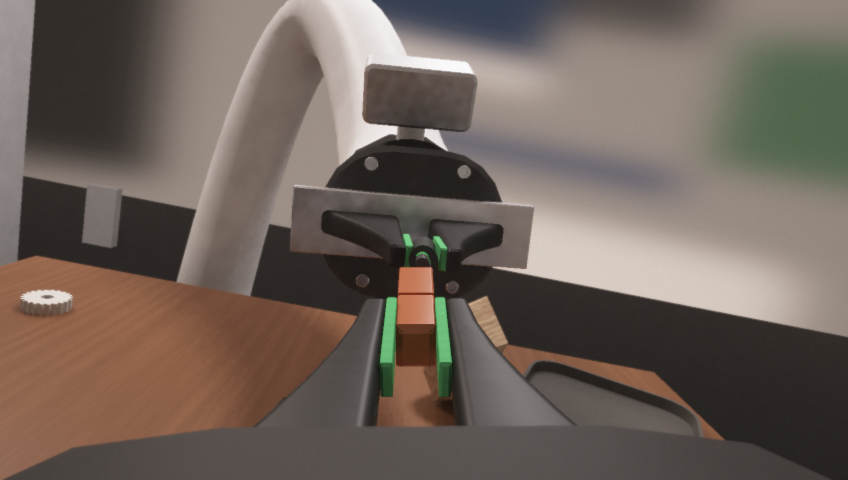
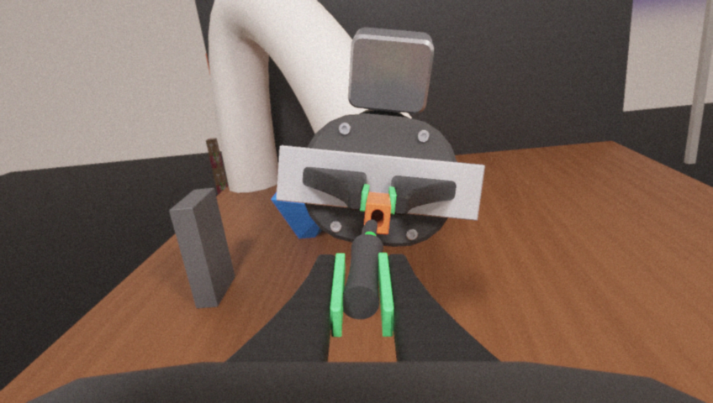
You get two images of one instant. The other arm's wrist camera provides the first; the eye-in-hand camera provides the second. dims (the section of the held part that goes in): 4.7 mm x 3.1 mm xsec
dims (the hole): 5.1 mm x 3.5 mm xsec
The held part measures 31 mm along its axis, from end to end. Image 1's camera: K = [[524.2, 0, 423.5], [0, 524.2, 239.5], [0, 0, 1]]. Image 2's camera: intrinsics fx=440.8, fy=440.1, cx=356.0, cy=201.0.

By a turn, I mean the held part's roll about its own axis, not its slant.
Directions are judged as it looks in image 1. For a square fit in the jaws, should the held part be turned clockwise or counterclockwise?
Clockwise

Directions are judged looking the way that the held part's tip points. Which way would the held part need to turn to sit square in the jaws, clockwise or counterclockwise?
Counterclockwise

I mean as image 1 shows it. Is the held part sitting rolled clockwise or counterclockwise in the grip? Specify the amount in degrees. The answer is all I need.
26.8° counterclockwise

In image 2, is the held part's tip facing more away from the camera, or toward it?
Away
